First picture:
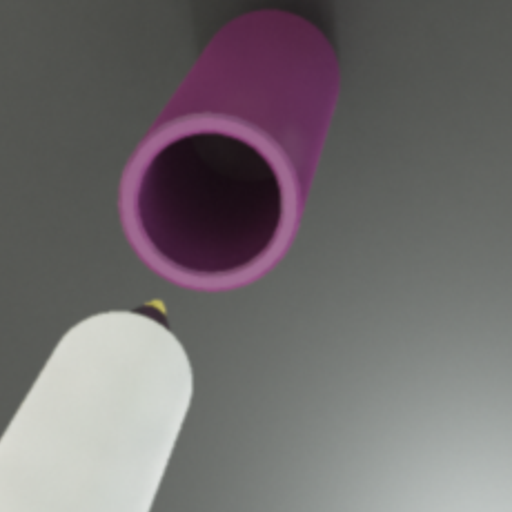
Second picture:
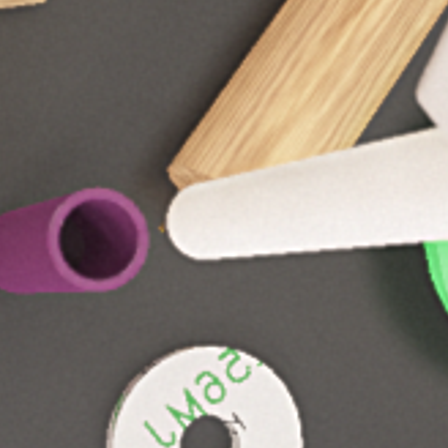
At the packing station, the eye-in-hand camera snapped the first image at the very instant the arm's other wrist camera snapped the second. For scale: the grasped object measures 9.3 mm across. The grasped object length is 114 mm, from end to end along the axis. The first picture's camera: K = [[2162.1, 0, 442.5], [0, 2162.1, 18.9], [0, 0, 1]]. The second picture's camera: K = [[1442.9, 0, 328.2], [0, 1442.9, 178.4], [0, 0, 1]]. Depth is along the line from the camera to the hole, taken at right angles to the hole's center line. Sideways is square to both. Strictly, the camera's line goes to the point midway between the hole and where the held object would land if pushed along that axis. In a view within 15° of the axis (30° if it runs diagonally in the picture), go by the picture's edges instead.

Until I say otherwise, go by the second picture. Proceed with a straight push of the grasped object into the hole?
Yes. It's lined up and straight, so guide it straight in.
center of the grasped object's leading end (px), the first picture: (156, 306)
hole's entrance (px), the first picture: (209, 203)
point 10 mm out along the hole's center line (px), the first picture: (195, 232)
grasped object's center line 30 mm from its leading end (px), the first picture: (85, 452)
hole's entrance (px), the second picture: (99, 239)
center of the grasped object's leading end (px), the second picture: (163, 227)
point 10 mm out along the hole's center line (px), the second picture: (116, 236)
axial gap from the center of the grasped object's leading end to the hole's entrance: 33 mm
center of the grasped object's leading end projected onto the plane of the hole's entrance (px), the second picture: (101, 237)
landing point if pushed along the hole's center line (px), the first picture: (209, 199)
